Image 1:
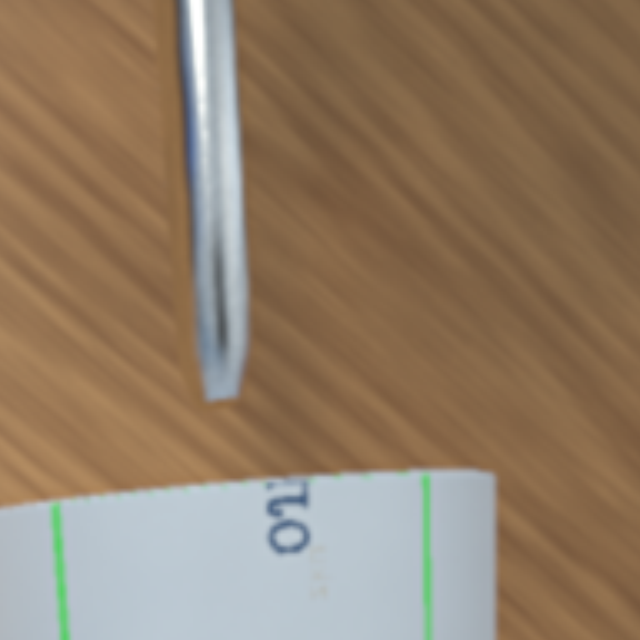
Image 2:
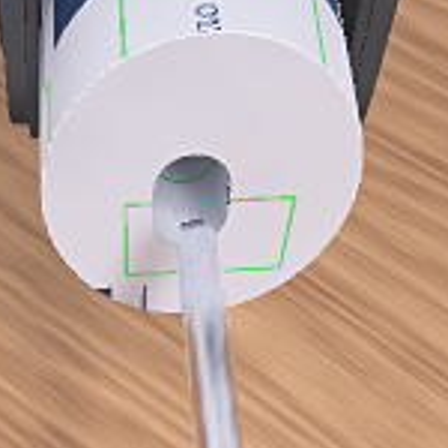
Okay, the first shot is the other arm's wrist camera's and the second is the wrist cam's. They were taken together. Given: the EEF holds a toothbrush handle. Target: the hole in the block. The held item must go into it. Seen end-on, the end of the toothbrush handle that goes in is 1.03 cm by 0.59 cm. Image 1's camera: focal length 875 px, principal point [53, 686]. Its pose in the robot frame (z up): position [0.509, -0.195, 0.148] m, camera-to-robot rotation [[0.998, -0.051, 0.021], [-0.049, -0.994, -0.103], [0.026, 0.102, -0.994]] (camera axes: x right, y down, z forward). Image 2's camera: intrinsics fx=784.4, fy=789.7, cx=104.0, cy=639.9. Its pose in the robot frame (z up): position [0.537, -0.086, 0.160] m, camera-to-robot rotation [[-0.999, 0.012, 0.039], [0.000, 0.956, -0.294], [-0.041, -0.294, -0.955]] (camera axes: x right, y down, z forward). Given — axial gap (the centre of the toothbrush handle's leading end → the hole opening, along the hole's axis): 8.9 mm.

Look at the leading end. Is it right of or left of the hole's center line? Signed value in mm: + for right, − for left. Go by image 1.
0.4

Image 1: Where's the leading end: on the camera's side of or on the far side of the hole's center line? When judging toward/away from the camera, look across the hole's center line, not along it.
camera's side

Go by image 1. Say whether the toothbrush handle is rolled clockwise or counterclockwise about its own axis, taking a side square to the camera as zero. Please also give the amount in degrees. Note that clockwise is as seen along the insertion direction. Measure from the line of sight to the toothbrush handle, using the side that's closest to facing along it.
14° counterclockwise
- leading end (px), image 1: [218, 404]
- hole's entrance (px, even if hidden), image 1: [218, 502]
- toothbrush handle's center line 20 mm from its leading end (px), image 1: [203, 173]
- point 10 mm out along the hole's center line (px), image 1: [213, 395]
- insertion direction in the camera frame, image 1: [0.07, 0.99, 0.14]
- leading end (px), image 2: [195, 236]
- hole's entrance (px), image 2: [191, 202]
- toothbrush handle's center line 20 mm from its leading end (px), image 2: [207, 345]
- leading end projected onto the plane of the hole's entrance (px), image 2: [192, 191]
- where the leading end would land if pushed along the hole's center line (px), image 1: [222, 501]
